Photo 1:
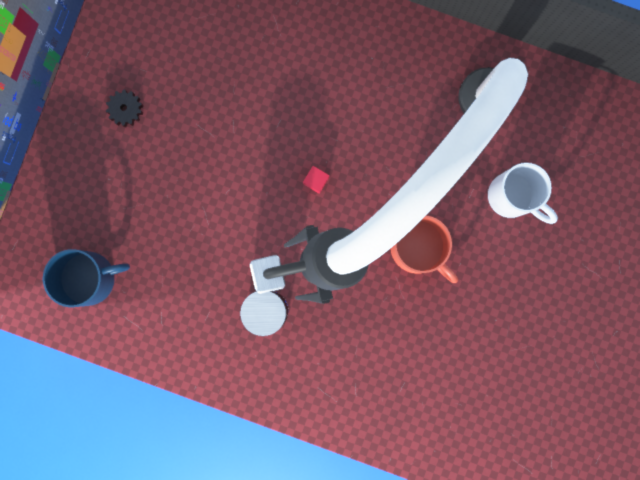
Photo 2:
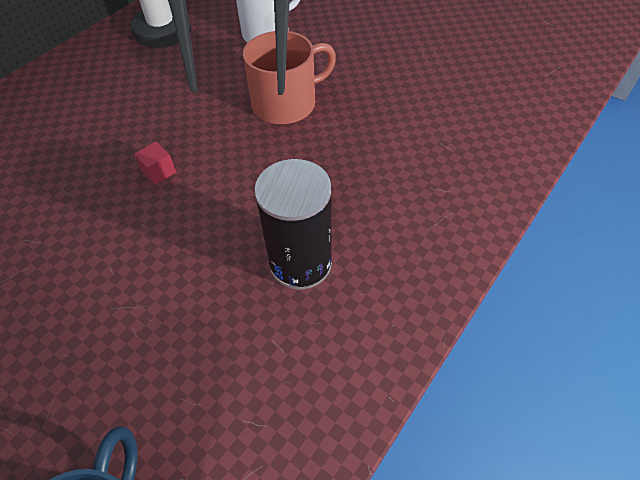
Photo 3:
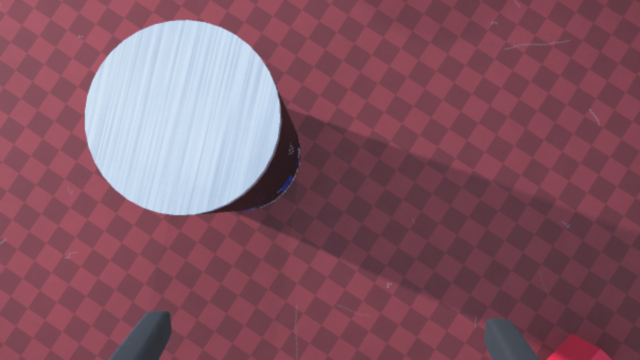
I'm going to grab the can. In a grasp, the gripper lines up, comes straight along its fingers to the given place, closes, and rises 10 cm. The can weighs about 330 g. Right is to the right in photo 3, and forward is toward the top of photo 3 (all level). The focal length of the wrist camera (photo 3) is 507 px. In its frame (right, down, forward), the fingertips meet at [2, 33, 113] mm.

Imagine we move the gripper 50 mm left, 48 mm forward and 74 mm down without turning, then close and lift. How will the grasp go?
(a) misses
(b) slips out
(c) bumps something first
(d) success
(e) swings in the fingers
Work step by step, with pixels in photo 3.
Open fingertips: [101, 146] and [288, 149]
Their height above the table: 102 mm
Way in: clear.
The fingers overlap it by 22 mm from their tips.
Width at the pads: 64 mm
Once gripped, the pads press on it about 10° from head-on.
Weight: about 330 g
Center of mass: [220, 139]
The pads can hold that.
Answer: d

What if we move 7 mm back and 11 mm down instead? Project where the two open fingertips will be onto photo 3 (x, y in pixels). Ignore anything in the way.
[184, 341] and [471, 348]

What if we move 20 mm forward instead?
[172, 231] and [483, 237]
